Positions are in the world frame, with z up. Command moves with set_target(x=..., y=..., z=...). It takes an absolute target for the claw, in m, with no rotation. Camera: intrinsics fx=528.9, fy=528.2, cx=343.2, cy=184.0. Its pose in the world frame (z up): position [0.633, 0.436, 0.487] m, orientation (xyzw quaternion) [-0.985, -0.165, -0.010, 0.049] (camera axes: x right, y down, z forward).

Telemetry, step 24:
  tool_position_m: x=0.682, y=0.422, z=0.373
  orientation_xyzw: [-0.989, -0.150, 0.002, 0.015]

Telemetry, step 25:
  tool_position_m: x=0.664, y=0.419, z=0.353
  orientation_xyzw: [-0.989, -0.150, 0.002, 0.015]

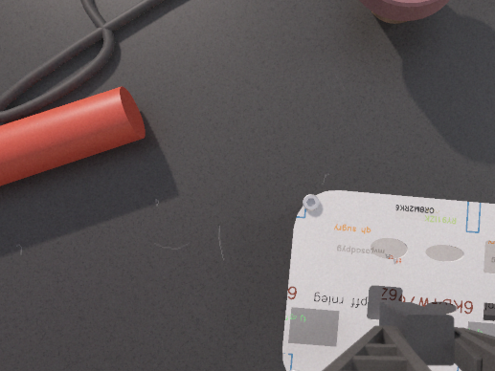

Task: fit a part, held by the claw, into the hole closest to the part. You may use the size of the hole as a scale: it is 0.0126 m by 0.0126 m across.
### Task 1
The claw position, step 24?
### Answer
x=0.682, y=0.422, z=0.373

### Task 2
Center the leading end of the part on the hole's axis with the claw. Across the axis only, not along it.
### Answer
set_target(x=0.662, y=0.421, z=0.353)

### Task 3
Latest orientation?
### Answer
[-0.989, -0.150, 0.002, 0.015]
